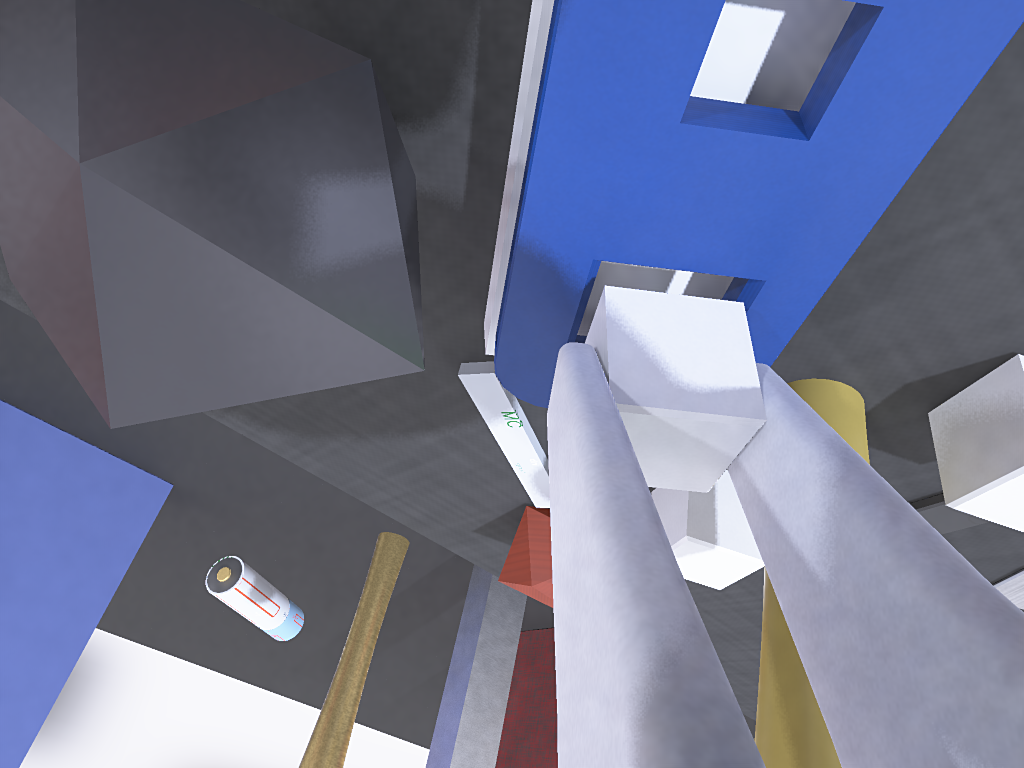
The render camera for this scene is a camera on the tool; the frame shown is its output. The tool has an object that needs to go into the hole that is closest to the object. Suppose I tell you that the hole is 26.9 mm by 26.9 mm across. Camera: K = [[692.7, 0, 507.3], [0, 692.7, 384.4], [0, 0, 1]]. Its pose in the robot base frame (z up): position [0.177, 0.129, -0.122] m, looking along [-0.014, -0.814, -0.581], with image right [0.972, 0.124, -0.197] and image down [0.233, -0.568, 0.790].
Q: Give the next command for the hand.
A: It's lined up and straight, so guide it straight in.
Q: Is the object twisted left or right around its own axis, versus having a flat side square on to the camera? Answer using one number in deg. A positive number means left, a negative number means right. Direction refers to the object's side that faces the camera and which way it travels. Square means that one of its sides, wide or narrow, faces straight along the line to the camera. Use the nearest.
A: -20
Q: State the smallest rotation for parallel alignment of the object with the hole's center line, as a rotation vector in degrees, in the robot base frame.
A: [0, 0, 0]
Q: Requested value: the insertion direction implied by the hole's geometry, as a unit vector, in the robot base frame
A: [-0.16, 0.00, -0.99]
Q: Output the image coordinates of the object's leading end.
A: (653, 334)
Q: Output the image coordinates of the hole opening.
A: (654, 326)
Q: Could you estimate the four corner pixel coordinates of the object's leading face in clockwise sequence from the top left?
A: (608, 285), (736, 301), (691, 376), (580, 364)
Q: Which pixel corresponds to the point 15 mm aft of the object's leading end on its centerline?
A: (659, 400)
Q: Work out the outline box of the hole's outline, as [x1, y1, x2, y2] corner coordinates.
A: [571, 269, 750, 375]
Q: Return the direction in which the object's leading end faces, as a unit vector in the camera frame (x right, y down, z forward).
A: [0.05, -0.82, 0.58]
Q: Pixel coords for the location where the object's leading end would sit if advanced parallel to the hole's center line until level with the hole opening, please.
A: (652, 326)
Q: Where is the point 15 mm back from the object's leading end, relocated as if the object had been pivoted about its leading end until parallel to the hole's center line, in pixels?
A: (659, 400)
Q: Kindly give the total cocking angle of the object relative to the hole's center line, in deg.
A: 0
